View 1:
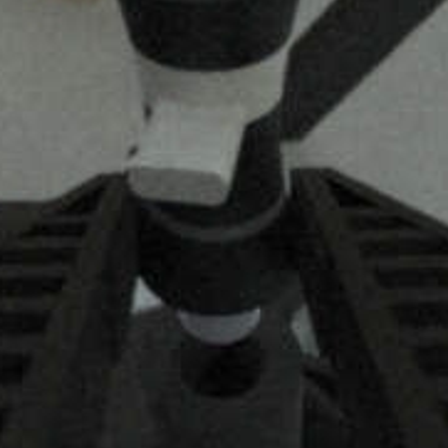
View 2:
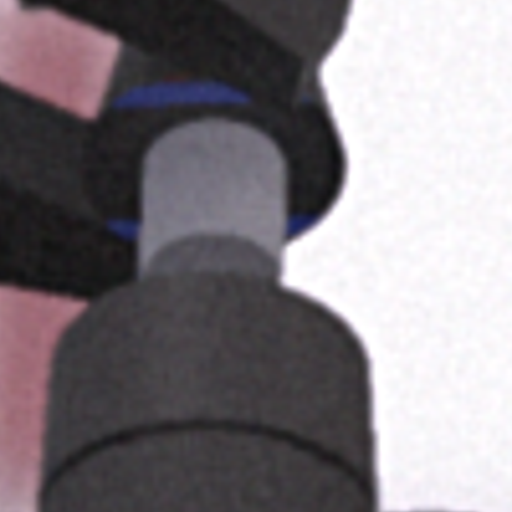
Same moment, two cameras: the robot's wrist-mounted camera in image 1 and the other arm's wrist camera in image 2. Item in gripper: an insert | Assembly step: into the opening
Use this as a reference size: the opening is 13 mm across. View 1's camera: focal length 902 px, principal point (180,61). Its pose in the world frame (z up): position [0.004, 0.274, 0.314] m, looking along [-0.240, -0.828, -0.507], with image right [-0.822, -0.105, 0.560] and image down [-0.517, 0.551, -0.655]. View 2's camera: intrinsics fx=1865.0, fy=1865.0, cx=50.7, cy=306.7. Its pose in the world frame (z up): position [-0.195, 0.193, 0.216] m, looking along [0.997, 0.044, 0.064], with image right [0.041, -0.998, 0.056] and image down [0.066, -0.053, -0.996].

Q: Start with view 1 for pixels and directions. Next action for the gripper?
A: It's lined up and straight, so slide it straight in.
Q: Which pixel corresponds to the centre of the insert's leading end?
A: (219,312)
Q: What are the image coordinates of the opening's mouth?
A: (221,358)
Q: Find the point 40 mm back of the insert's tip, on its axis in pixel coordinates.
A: (211,80)
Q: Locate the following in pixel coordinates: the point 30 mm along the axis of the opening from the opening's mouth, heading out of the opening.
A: (216,207)
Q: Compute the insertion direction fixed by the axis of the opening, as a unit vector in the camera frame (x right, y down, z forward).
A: [0.05, 0.83, 0.55]
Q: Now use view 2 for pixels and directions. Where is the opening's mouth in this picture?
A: (210,378)
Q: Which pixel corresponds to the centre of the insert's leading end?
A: (212,279)
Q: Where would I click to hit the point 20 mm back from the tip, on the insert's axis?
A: (215,104)
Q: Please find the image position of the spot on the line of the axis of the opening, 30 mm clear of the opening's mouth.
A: (214,103)
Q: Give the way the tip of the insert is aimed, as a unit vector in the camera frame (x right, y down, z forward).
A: [-0.07, 0.76, -0.65]
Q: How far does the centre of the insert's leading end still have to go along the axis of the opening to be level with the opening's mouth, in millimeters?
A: 10.0 mm
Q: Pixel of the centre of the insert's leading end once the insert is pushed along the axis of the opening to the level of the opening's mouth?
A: (210,379)
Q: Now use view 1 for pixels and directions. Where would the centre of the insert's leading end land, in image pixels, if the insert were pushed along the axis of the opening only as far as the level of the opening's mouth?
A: (220,358)
